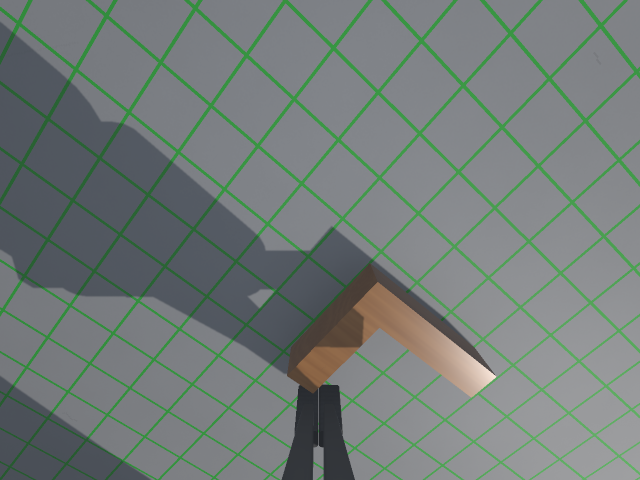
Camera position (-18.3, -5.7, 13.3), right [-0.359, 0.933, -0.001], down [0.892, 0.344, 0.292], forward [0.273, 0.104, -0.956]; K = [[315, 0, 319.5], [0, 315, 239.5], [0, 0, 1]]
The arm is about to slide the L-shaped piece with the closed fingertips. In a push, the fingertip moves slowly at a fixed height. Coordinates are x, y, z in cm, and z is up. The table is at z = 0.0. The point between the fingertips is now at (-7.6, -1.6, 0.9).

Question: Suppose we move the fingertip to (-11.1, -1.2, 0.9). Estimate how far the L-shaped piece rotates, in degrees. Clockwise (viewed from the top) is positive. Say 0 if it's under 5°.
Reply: 16

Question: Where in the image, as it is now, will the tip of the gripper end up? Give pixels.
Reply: (354, 337)

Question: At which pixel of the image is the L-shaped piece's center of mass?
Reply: (386, 332)

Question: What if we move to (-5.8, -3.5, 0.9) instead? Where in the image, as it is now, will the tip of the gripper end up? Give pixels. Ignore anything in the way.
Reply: (269, 409)
